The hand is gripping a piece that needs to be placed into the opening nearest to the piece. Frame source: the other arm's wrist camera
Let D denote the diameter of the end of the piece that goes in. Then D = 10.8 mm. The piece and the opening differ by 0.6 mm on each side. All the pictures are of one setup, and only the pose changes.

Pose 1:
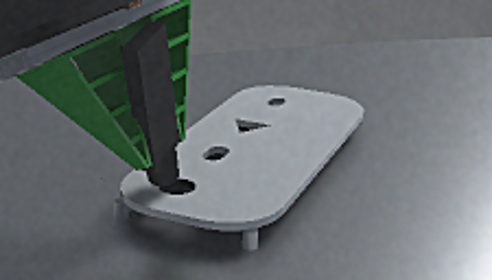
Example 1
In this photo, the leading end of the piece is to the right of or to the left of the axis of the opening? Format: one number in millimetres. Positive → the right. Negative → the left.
-4.5

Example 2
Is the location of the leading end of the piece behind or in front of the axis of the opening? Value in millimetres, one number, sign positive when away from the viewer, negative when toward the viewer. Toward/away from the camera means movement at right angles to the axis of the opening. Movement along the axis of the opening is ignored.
0.6

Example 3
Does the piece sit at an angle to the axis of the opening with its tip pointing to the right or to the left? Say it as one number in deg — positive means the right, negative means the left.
5

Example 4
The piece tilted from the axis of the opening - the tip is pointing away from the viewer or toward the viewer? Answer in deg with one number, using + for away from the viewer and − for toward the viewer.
14
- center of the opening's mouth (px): (177, 186)
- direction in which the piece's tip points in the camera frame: [0.09, 0.70, 0.71]

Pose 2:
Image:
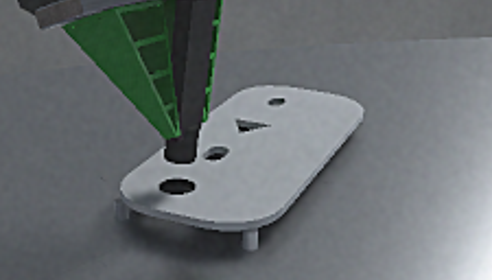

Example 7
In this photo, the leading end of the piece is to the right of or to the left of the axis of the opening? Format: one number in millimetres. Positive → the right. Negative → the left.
1.0

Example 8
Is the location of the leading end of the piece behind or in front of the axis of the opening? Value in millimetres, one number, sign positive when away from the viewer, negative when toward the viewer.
1.9

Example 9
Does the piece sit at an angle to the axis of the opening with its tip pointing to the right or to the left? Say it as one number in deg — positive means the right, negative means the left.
-6

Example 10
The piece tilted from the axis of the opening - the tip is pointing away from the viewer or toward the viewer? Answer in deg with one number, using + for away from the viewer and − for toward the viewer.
-4
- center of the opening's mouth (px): (177, 186)
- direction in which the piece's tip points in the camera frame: [-0.10, 0.89, 0.45]
